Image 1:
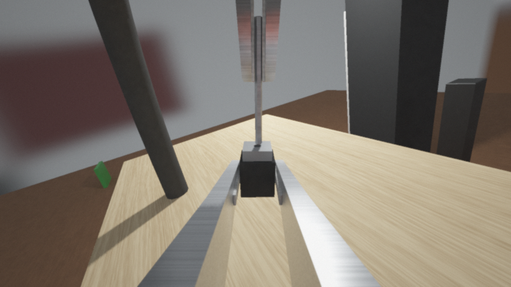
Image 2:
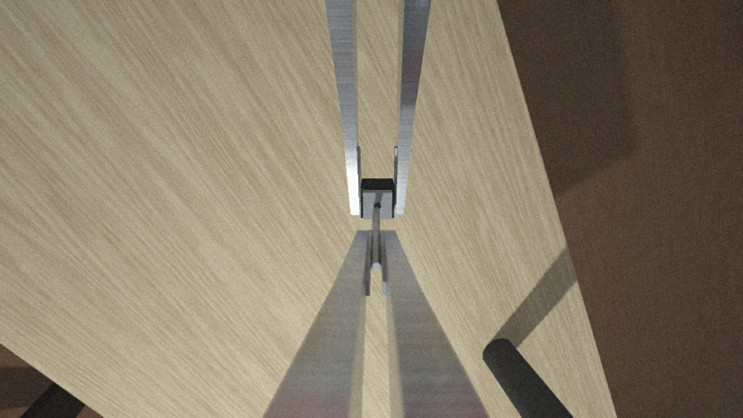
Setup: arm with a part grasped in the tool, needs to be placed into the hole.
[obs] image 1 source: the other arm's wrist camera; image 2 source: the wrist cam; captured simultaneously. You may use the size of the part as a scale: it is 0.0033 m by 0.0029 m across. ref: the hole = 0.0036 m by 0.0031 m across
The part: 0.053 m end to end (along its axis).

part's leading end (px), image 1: [258, 143]
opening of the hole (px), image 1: [257, 145]
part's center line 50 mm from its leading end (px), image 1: [258, 25]
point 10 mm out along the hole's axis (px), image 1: [257, 125]
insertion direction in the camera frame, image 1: [0.01, 0.93, 0.36]
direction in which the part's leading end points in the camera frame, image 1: [0.01, 0.93, 0.37]
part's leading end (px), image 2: [376, 209]
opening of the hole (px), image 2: [377, 206]
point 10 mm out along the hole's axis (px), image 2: [377, 213]
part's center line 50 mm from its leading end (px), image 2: [376, 262]
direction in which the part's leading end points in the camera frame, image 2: [0.01, -0.32, 0.95]
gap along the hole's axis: 1 mm
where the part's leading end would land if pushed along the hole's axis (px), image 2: [376, 209]
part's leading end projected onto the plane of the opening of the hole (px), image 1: [258, 144]
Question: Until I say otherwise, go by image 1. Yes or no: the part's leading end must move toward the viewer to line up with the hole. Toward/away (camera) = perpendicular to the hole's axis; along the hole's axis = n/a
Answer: yes
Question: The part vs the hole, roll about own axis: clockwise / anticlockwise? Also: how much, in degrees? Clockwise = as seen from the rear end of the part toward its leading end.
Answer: Hard to tell from this view: probably between 16° clockwise and 19° anticlockwise. I'd look again from closer, or from another side.
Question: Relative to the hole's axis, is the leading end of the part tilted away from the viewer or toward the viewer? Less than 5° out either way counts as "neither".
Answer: neither
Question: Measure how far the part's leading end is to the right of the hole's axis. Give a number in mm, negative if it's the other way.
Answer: 1
